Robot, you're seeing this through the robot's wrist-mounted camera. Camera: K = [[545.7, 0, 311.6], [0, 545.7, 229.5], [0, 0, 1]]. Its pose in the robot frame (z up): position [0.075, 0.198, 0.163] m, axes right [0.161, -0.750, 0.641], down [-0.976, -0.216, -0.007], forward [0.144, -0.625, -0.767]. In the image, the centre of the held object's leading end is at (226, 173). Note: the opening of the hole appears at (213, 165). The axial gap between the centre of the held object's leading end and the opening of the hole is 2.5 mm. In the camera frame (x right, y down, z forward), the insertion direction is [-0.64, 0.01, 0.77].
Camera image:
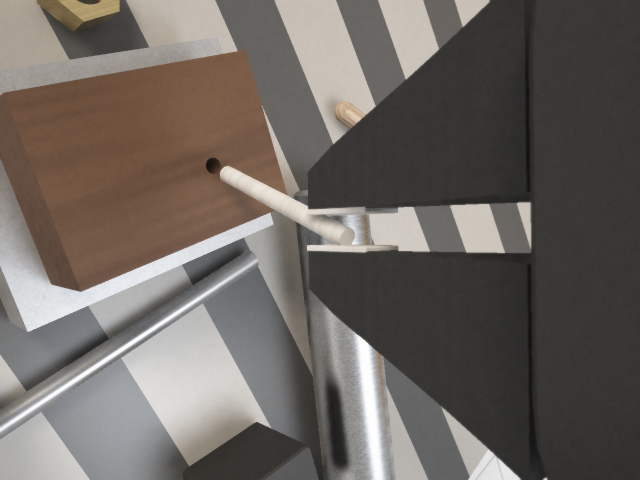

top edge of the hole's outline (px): (211, 157)
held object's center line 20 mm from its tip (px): (271, 197)
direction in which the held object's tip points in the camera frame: [-0.62, -0.34, 0.71]
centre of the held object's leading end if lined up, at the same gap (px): (218, 164)
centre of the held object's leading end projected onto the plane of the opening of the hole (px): (221, 174)

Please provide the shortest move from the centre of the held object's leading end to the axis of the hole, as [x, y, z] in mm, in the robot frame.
[1.5, 2.8, 0.0]

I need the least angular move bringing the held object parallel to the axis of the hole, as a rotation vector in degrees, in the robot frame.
[-5, 20, 0]

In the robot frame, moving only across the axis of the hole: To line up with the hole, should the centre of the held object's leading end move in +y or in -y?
+y

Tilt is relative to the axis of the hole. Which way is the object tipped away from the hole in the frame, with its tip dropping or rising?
rising

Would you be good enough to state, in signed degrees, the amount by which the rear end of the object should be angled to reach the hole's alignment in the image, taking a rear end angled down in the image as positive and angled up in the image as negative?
-20°

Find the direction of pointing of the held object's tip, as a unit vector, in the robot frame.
[0.34, 0.09, -0.94]

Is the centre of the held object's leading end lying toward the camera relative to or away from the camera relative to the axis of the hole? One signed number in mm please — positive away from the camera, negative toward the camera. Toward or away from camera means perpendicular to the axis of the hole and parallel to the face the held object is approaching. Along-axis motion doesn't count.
1.9

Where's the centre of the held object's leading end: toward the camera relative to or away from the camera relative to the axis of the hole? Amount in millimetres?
1.9 mm away
